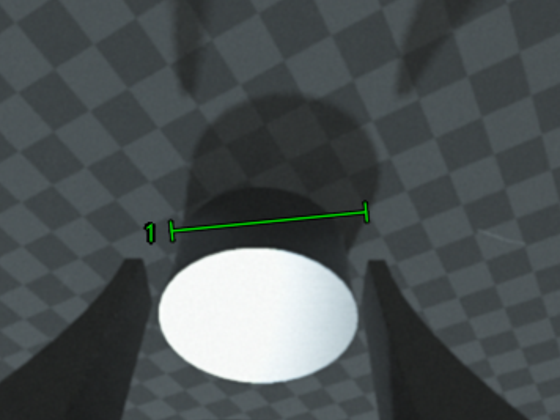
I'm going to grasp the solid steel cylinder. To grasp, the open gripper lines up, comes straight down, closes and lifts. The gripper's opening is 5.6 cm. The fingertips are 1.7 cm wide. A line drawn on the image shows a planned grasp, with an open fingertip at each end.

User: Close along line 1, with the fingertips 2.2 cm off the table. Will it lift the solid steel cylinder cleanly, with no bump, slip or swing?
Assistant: No.
